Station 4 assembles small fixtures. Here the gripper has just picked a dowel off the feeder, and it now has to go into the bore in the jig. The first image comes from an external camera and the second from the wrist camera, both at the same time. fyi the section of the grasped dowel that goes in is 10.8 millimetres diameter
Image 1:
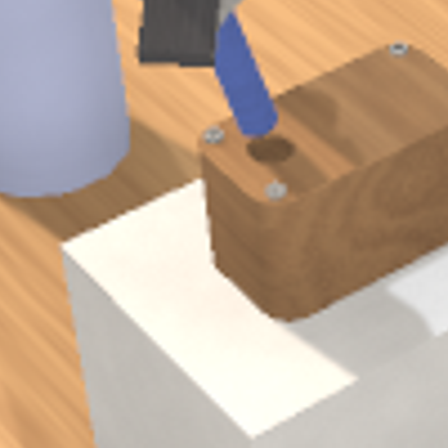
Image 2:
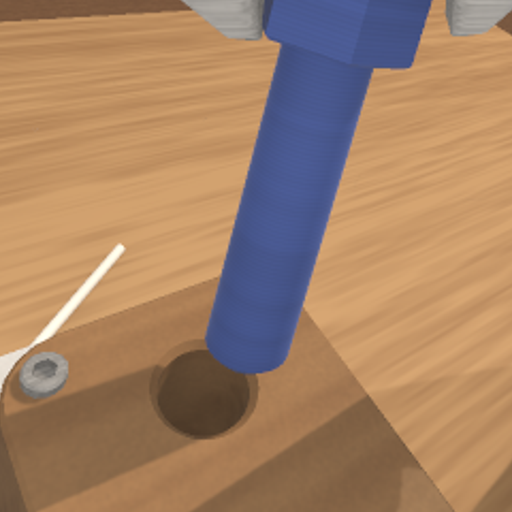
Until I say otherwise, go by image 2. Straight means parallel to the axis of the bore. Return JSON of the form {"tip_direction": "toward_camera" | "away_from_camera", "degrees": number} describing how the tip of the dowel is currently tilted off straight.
{"tip_direction": "toward_camera", "degrees": 14}

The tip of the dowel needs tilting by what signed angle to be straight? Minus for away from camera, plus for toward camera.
-14°

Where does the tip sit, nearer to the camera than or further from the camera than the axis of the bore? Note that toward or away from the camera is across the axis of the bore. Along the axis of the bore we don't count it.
further

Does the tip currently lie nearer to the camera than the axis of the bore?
no
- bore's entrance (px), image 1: (271, 147)
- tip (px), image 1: (261, 127)
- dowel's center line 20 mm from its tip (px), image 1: (236, 69)
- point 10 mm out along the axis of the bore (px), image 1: (268, 117)
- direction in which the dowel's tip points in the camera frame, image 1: [0.23, 0.79, 0.56]
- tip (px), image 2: (244, 351)
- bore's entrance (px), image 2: (205, 385)
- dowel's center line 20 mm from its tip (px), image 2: (283, 213)
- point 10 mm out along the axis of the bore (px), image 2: (220, 333)
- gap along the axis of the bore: 3.9 mm
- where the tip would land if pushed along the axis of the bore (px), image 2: (238, 371)
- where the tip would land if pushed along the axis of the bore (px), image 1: (262, 139)

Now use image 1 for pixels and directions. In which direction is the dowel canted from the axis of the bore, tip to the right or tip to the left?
right

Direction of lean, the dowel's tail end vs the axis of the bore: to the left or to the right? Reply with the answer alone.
left

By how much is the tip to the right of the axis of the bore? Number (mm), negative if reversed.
-2.2
